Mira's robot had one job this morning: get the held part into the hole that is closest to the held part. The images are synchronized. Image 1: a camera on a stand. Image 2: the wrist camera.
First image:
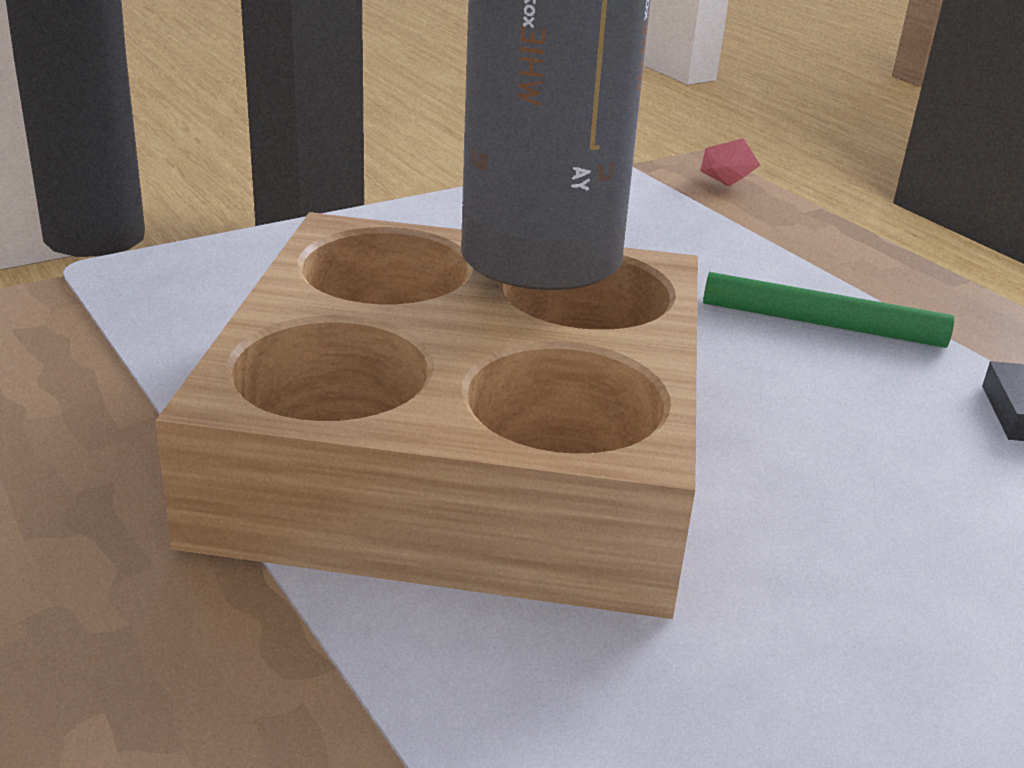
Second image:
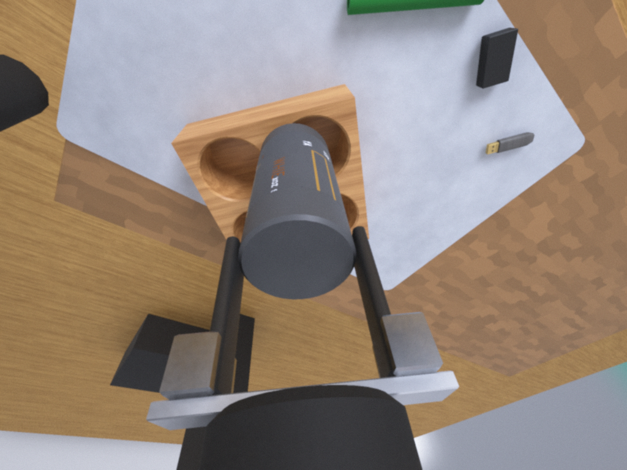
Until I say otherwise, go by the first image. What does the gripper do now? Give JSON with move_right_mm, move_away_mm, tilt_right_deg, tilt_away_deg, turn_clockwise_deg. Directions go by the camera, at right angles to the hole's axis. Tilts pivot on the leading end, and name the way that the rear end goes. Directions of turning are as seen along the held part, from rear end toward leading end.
{"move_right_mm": 19.0, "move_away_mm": -5.1, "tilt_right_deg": 1, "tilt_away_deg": -1, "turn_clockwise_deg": 0}
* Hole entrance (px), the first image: [586, 286]
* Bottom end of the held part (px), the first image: [541, 256]
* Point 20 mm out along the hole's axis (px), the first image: [591, 240]
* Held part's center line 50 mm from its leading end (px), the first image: [549, 135]
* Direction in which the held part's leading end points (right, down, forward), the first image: [-0.05, 0.86, 0.51]
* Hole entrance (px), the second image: [314, 153]
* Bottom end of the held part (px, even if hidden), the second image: [294, 157]
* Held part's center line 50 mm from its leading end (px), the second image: [295, 183]
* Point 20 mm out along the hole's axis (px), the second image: [316, 162]
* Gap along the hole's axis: 8.8 mm
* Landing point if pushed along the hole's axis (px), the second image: [294, 153]
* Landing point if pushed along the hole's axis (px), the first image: [540, 276]
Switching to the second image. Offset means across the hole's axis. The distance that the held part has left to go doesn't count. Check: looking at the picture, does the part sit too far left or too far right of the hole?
Too far left
